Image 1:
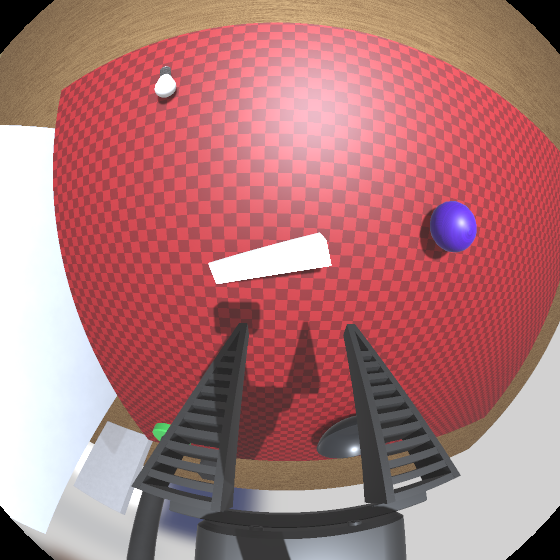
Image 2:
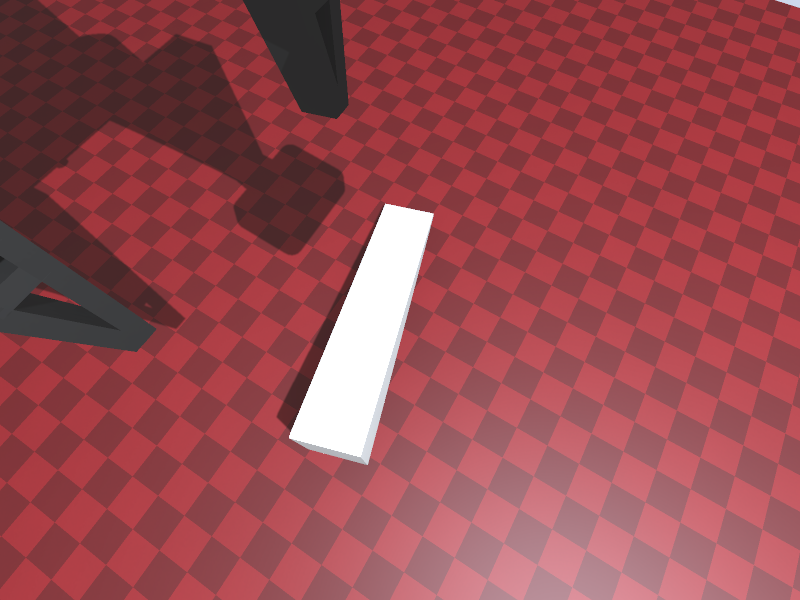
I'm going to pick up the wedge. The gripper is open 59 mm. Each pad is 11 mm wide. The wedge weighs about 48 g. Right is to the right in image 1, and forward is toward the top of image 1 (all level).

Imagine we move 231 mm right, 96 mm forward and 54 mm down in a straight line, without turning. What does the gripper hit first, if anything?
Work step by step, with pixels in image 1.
Path of the gripper's tip: (297, 330) to (506, 207)
Height above the table: 107 mm to 54 mm
Nothing is in the way.
Answer: Nothing
